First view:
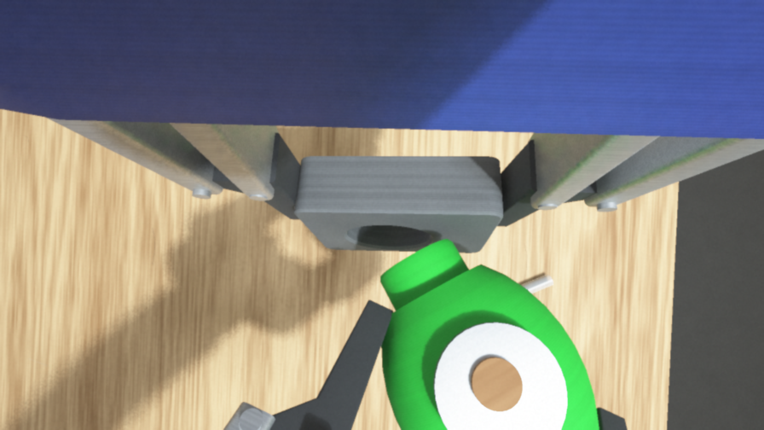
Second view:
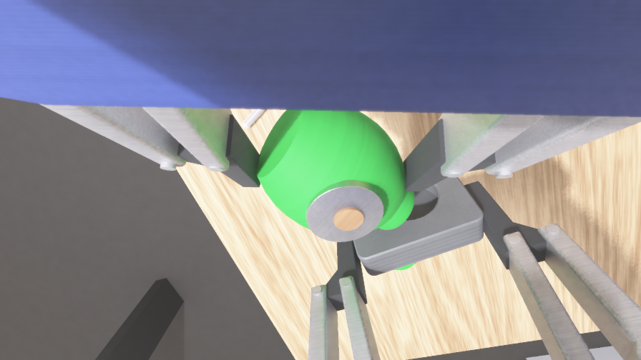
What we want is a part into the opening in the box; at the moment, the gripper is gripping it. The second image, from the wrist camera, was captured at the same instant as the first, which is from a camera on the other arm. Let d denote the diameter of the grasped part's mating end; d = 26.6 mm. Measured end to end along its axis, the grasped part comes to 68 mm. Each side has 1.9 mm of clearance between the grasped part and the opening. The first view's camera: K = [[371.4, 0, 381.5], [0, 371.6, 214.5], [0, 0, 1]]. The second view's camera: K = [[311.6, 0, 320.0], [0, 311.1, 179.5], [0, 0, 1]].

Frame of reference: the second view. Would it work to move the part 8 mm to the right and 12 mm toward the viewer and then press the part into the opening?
Not yet. That move goes the wrong way. Tilt the part's back end 31 degrees to the right, pivoting on its tip. Move the part 8 mm to the right and 12 mm away from the viewer. Then push it straight in.
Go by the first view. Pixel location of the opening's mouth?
(388,238)
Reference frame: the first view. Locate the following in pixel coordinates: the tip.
(414,258)
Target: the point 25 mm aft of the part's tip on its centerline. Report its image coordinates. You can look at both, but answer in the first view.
(454,330)
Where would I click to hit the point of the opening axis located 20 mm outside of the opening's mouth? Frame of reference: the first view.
(385,294)
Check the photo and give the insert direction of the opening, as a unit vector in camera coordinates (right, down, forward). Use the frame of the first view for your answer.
[0.05, -0.94, 0.33]
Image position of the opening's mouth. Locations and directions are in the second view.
(408,195)
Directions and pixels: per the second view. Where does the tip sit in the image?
(393,205)
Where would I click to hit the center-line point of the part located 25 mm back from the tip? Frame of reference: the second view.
(357,184)
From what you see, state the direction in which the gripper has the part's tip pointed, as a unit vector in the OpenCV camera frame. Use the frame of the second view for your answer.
[0.79, 0.43, 0.45]
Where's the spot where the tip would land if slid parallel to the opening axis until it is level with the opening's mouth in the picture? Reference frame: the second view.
(397,216)
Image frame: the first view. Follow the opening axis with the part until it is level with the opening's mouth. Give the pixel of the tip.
(415,230)
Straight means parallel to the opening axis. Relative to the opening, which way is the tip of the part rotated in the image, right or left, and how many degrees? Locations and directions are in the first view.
Left, 31 degrees
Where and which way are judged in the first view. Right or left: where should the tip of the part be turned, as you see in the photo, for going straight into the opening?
right
